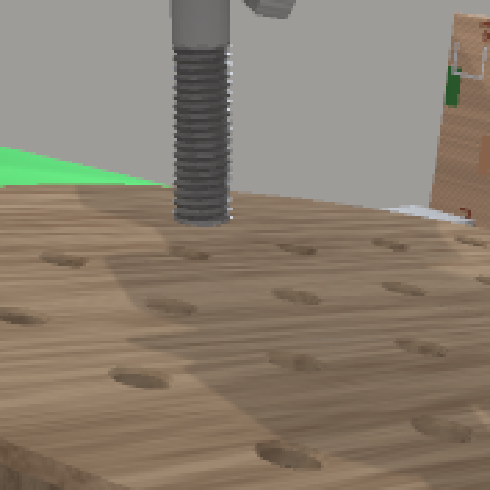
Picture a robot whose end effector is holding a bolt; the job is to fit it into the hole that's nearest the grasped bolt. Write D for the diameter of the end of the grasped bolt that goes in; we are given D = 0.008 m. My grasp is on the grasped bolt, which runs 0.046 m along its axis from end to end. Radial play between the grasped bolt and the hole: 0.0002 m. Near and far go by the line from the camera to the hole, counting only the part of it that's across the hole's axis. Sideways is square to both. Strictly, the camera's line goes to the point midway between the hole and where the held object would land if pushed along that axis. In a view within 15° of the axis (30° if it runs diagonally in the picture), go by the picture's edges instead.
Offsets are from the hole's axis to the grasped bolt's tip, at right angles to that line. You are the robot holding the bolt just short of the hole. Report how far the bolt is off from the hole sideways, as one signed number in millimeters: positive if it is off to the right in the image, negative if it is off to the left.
+5 mm
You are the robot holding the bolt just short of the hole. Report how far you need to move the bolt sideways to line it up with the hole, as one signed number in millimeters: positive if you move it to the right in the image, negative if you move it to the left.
-5 mm
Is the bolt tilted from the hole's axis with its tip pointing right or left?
right
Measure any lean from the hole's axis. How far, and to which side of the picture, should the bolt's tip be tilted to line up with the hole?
7° to the left
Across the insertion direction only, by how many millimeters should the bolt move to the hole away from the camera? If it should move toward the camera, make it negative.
+7 mm
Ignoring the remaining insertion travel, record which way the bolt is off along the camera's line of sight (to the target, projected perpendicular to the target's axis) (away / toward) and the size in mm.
Toward, 7 mm
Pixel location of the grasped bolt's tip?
(202, 219)
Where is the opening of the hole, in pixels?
(142, 377)
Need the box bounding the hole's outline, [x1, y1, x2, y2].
[113, 368, 171, 387]
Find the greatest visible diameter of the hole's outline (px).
58
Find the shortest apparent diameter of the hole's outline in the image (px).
17
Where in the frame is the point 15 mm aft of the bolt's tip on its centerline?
(202, 108)
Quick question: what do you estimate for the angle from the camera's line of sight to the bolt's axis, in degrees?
76
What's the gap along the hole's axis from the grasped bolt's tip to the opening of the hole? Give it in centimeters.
2.5 cm
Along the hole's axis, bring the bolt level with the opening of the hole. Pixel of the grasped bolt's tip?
(176, 396)
